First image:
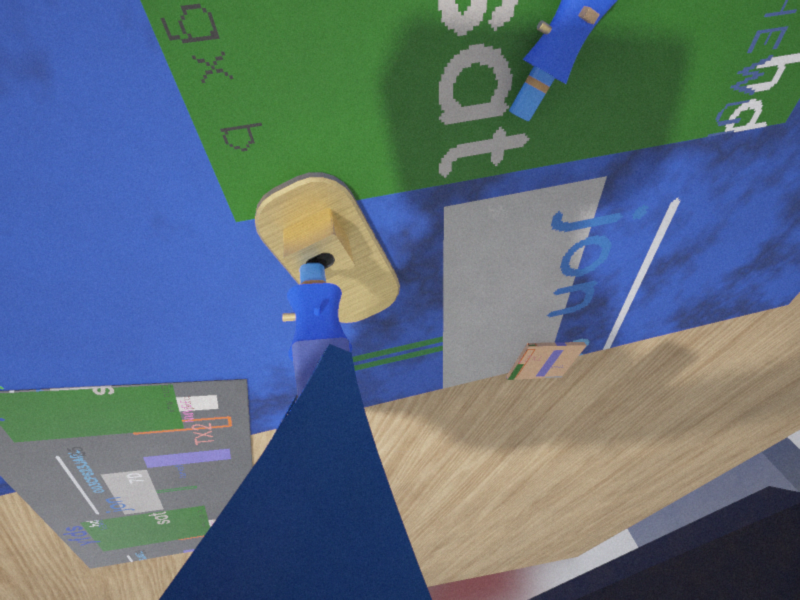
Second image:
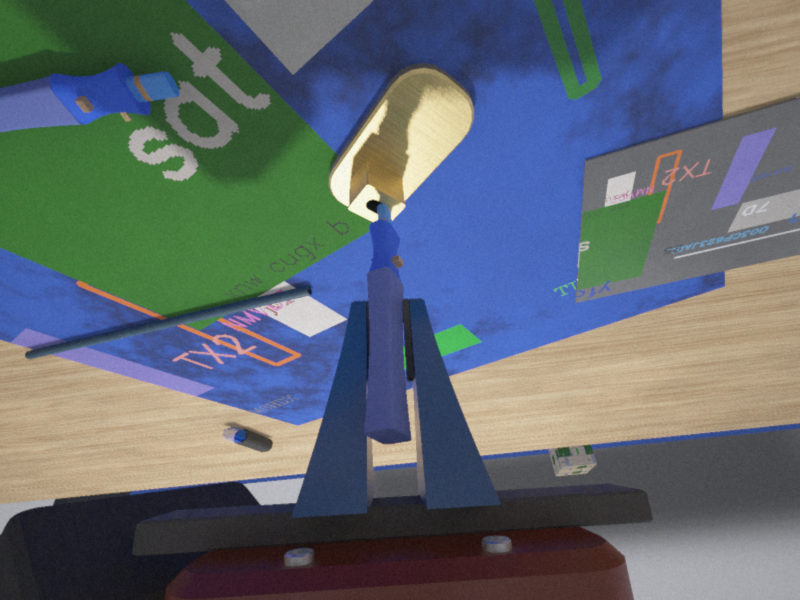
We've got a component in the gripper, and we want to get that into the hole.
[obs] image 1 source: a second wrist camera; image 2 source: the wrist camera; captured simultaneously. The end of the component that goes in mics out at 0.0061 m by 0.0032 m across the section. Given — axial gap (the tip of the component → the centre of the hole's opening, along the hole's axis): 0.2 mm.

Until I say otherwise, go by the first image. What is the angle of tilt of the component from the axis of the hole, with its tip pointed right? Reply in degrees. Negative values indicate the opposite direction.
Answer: -0.3
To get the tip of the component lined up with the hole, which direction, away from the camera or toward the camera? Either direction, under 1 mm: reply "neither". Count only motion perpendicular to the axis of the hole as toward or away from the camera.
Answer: Toward
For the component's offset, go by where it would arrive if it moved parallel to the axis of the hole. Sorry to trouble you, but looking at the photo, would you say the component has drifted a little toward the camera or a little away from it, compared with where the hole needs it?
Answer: away
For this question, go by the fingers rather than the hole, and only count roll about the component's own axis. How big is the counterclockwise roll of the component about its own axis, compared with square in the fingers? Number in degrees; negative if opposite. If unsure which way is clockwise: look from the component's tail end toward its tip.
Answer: 24.0
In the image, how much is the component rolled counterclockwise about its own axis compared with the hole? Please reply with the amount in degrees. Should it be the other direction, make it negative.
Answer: -29.0
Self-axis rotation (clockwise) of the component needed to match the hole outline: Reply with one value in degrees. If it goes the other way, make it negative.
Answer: -29.0
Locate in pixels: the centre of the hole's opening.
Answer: x=320, y=262
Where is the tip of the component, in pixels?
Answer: x=311, y=268
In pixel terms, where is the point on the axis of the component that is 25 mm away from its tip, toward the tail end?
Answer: x=319, y=340
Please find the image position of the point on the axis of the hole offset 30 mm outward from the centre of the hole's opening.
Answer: x=331, y=354
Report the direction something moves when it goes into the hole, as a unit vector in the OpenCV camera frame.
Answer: [-0.22, -0.67, 0.71]
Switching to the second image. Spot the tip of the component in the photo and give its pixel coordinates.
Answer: x=384, y=210
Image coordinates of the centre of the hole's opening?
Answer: x=376, y=207
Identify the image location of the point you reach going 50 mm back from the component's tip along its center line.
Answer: x=386, y=353
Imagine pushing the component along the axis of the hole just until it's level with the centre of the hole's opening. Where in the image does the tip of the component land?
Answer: x=384, y=210
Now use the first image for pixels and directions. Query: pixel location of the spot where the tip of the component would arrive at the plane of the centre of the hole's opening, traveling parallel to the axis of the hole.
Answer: x=311, y=268
